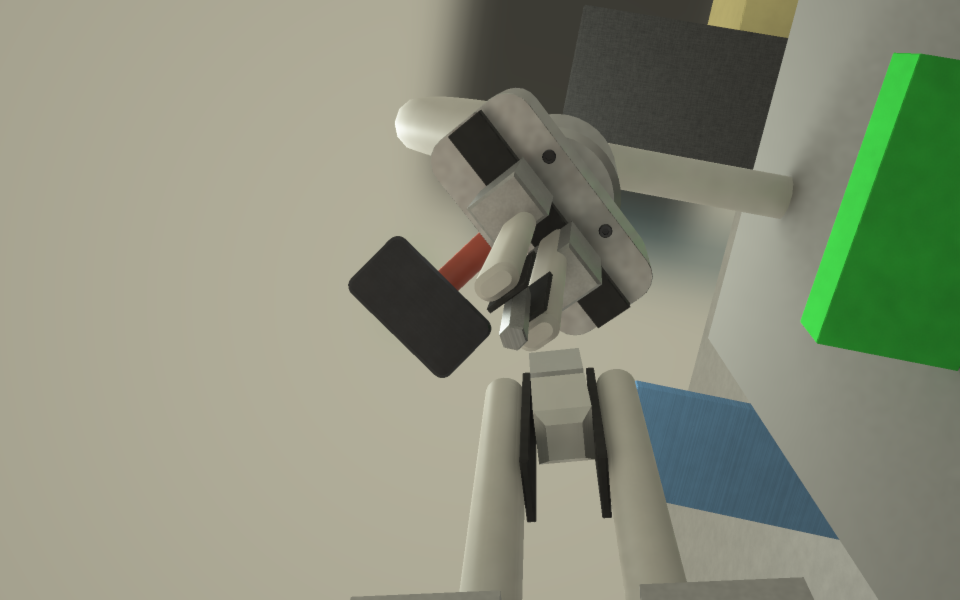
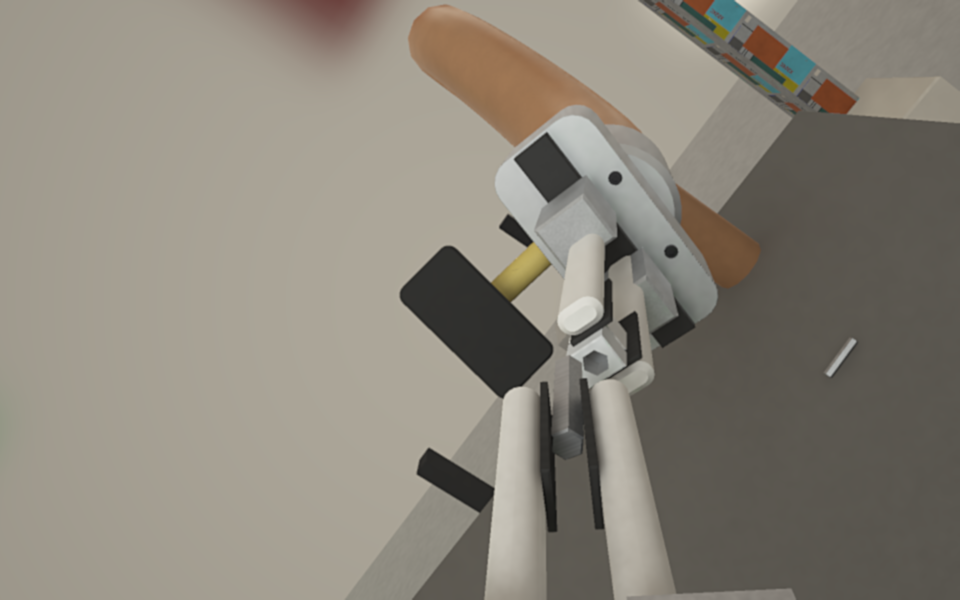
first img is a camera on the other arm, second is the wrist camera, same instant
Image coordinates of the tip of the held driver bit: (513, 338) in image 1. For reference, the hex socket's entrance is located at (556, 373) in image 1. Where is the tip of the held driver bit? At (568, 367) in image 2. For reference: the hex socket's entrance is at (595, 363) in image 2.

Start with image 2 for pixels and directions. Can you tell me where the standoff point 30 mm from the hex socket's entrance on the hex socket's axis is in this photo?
(589, 423)
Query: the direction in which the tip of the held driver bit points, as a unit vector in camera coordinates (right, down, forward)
[0.12, -0.34, 0.93]
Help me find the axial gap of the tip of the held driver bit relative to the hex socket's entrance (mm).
17.6 mm
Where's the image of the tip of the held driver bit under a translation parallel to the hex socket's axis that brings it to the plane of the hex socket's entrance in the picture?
(573, 337)
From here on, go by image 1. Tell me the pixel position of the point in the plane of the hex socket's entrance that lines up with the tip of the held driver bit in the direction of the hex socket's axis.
(514, 376)
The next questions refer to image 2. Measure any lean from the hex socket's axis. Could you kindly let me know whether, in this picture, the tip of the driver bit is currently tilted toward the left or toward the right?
The tip is tilted toward the left.
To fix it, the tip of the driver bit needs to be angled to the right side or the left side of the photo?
It needs to be angled to the right side.
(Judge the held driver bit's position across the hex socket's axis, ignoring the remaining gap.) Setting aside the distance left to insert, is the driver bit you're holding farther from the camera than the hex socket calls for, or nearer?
Nearer
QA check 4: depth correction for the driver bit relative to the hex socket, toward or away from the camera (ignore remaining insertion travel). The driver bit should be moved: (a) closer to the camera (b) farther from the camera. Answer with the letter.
b
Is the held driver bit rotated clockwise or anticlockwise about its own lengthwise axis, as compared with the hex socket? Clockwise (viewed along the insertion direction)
clockwise
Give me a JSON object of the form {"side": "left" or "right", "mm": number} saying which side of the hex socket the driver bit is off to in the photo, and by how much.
{"side": "left", "mm": 5.9}
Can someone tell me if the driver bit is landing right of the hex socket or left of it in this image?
It's landing left of it.
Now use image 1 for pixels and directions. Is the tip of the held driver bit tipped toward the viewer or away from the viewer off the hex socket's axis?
toward
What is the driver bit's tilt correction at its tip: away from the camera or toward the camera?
The tip needs 2° away from the camera.
